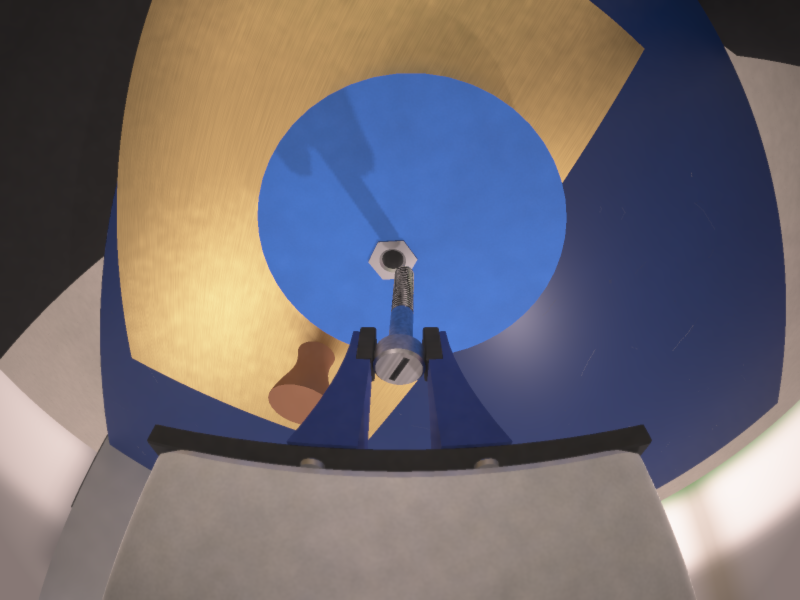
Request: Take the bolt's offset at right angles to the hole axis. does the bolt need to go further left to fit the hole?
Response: yes

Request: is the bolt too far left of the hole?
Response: no

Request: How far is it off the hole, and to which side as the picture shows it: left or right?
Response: 5 mm to the right
